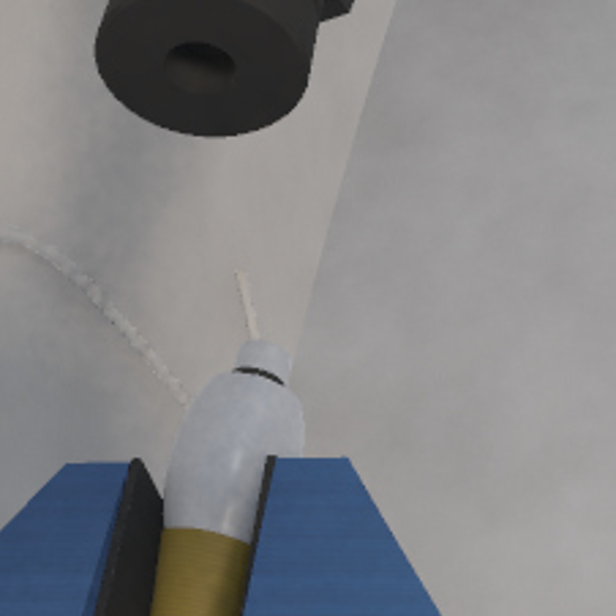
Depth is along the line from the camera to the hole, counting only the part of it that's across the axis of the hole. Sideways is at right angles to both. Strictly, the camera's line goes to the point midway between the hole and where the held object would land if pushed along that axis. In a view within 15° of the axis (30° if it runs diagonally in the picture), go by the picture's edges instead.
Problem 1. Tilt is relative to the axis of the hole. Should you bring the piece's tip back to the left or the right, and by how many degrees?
The left, 8°
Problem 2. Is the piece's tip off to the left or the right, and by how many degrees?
The right, 8°
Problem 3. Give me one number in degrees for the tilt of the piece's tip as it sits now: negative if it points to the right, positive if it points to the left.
-8°
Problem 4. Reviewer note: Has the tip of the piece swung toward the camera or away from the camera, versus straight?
The tip has swung 4° toward the camera.
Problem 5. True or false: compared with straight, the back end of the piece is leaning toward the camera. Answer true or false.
false
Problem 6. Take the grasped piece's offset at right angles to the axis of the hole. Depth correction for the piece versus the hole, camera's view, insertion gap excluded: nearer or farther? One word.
nearer
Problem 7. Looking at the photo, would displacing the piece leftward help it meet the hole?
Yes
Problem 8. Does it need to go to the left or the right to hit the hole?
left
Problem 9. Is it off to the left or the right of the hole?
right
